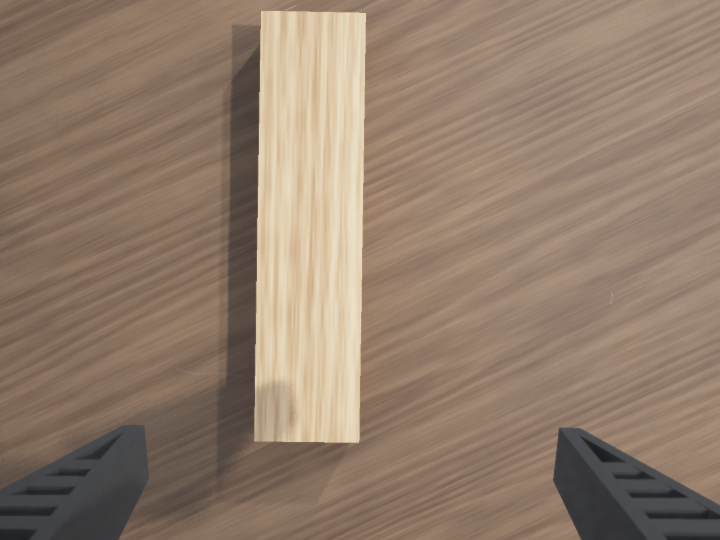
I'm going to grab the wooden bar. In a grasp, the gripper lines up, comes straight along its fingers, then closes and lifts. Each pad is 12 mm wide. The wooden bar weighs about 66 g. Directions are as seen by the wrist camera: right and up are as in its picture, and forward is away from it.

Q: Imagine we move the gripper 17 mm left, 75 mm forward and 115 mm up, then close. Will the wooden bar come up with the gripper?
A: No.

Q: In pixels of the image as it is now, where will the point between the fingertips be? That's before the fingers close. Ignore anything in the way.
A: (303, 40)

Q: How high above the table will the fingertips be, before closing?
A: 33 mm

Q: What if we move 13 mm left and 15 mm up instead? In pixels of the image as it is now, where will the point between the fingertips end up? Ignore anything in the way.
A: (287, 382)

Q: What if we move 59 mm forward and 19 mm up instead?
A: (354, 331)

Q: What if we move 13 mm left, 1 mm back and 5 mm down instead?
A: (286, 478)

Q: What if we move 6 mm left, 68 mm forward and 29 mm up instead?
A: (337, 295)

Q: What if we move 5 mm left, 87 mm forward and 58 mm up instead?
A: (341, 212)
